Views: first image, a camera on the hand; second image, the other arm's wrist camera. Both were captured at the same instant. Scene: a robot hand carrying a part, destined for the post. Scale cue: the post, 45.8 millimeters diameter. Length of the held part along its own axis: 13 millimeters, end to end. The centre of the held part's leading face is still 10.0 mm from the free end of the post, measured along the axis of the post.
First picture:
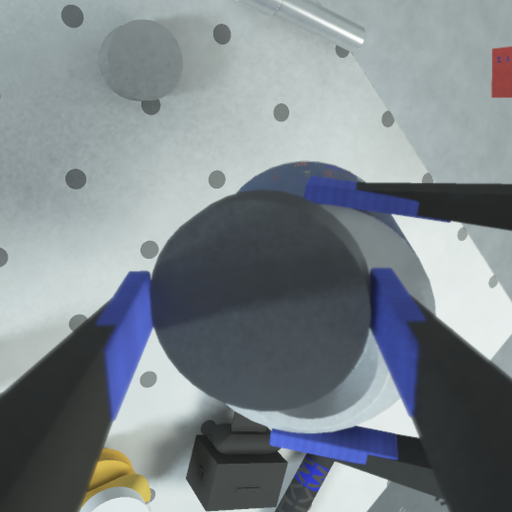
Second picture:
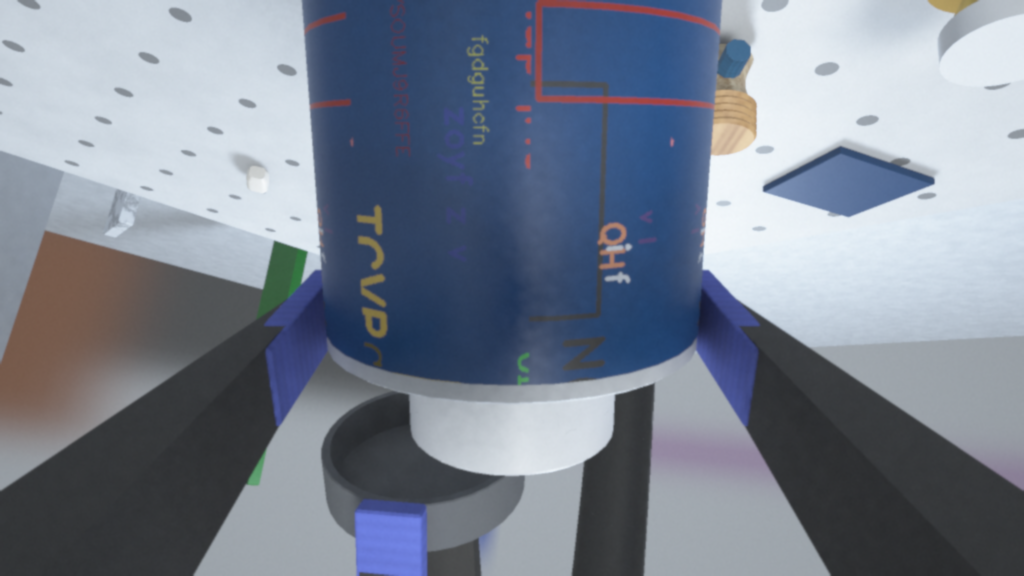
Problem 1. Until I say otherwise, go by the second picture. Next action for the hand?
Swing the part's tail end 8° towards the camera, pivoting on its leading end. Shift the part 20.9 mm right and 15.6 mm towards the camera. Then slide it straight on.
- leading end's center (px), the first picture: [266, 292]
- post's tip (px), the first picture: [309, 360]
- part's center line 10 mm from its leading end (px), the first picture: [258, 306]
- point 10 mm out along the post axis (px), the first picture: [309, 378]
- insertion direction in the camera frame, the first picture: [0.06, -0.32, 0.95]
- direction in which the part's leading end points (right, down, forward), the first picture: [0.20, -0.29, 0.94]
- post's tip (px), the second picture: [512, 425]
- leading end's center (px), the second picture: [425, 436]
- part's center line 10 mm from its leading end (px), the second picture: [426, 468]
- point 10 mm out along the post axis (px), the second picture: [512, 464]
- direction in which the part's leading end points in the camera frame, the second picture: [0.01, -0.93, -0.37]
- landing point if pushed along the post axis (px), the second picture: [423, 400]
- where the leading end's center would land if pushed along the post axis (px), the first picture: [268, 278]

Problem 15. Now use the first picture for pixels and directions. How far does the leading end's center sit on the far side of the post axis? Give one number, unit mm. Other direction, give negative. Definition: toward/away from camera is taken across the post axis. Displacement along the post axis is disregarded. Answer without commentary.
-23.4

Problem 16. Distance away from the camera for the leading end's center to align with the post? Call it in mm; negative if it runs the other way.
23.4
